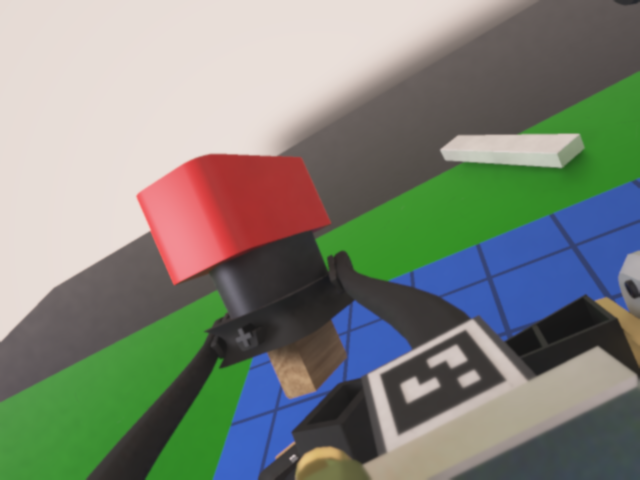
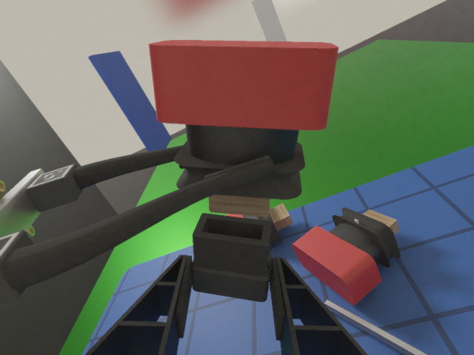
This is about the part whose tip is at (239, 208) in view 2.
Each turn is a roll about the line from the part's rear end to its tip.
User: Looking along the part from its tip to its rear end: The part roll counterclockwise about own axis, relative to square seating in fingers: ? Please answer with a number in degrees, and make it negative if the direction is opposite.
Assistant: 19
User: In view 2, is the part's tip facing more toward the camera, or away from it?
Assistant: Away
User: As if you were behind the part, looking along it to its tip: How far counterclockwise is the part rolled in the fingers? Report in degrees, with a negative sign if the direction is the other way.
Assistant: -19
